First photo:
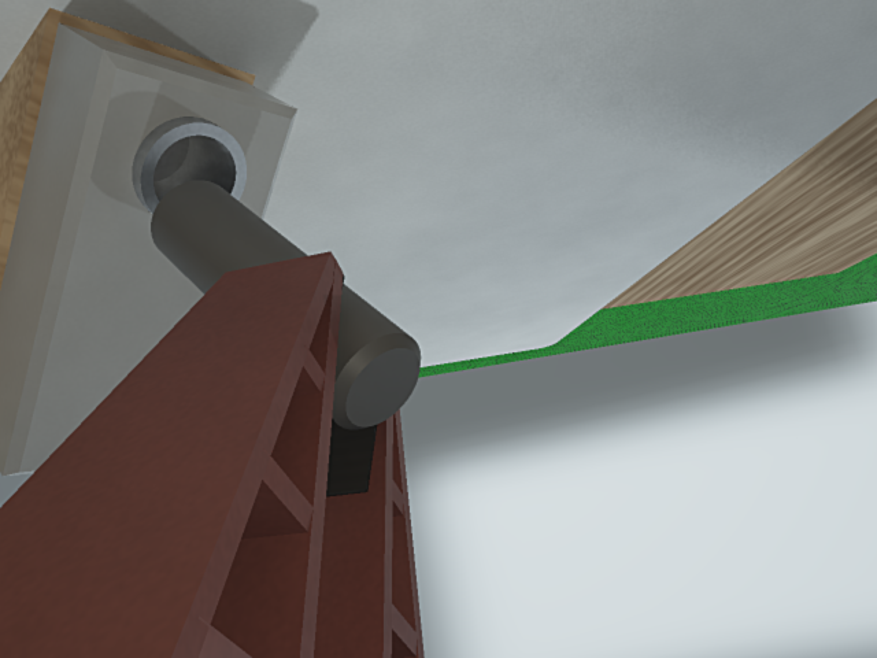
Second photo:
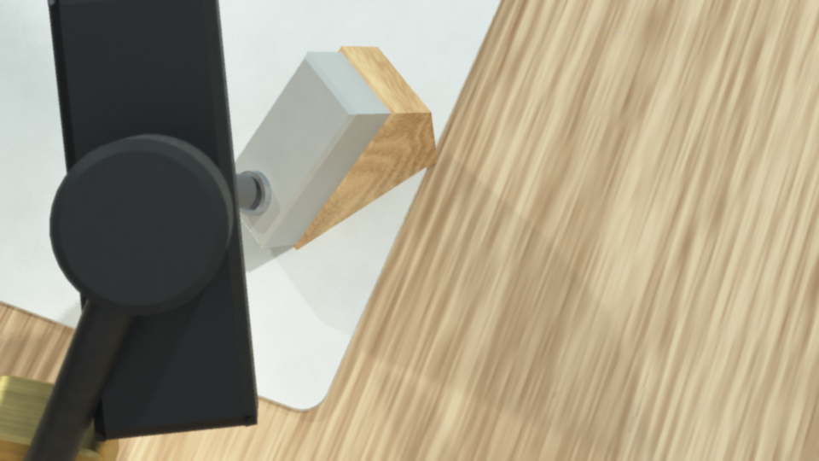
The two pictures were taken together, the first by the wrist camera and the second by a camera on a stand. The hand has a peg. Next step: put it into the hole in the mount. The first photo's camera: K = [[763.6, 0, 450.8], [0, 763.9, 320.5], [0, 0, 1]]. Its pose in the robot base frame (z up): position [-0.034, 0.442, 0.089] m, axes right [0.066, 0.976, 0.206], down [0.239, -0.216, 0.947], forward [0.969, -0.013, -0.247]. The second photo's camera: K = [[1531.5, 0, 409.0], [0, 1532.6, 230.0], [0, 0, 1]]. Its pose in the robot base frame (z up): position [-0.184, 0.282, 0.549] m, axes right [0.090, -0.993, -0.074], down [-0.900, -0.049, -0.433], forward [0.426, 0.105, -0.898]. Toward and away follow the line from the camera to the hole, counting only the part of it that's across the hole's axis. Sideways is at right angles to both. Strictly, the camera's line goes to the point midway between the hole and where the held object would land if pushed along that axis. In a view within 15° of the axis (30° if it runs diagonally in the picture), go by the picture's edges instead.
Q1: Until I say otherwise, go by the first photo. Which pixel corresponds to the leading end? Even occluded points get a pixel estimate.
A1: (189, 218)
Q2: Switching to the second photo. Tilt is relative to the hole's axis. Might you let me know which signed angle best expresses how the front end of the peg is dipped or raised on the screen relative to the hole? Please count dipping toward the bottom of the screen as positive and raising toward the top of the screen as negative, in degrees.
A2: +4°
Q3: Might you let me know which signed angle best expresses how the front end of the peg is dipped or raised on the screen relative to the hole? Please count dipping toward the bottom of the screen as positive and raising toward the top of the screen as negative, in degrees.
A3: +4°
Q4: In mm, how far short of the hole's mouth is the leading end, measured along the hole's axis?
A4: 6.8 mm
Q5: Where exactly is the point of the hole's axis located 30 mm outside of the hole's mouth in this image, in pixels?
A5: (191, 197)
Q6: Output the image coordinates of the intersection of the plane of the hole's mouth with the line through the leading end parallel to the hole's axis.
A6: (258, 190)
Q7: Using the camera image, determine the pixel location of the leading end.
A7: (246, 191)
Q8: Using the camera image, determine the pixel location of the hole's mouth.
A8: (249, 193)
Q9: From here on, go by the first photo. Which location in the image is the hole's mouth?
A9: (196, 177)
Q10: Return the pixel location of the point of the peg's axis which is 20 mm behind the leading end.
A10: (257, 277)
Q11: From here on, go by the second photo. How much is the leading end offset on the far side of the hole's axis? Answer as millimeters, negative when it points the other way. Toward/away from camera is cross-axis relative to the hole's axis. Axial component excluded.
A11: -5.5
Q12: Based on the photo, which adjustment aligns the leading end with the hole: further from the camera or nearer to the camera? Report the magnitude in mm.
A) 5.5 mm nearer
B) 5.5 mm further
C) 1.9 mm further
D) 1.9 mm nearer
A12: B
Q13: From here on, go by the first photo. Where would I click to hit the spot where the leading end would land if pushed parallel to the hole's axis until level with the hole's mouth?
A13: (171, 202)
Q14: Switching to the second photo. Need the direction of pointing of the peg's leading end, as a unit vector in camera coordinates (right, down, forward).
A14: [0.64, -0.01, 0.77]
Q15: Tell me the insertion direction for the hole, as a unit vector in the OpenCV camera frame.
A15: [0.63, -0.07, 0.77]
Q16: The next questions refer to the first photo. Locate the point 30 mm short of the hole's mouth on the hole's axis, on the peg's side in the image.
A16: (294, 250)
